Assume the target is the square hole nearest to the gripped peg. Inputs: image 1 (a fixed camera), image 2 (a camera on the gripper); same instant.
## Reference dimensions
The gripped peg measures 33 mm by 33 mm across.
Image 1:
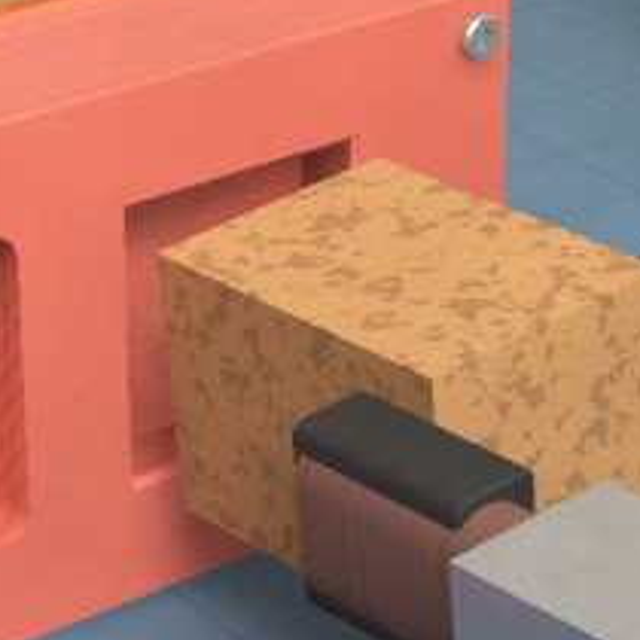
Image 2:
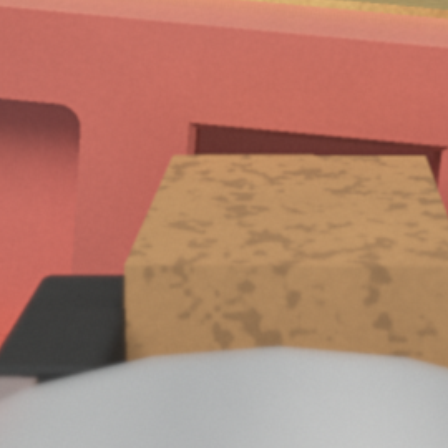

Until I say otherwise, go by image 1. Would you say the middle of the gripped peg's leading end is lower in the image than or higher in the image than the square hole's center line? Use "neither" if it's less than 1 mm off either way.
neither
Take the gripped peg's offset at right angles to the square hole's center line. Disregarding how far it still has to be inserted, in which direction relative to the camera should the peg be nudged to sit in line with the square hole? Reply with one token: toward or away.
away
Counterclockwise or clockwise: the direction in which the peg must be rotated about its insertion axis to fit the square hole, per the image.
clockwise
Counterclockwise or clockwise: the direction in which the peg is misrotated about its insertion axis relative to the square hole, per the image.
counterclockwise
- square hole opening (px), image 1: (247, 311)
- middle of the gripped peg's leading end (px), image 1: (281, 332)
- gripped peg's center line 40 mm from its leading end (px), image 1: (521, 444)
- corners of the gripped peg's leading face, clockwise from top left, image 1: (156, 252), (378, 157), (396, 405), (184, 507)
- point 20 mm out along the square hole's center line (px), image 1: (359, 363)
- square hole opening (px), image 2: (307, 260)
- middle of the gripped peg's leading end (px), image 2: (298, 276)
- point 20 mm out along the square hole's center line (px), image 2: (307, 311)
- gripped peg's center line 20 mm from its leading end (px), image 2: (297, 331)
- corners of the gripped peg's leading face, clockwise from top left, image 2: (173, 155), (425, 155), (421, 393), (177, 392)
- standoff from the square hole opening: 7.6 mm
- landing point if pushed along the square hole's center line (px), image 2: (299, 258)
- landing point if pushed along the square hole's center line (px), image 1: (240, 312)
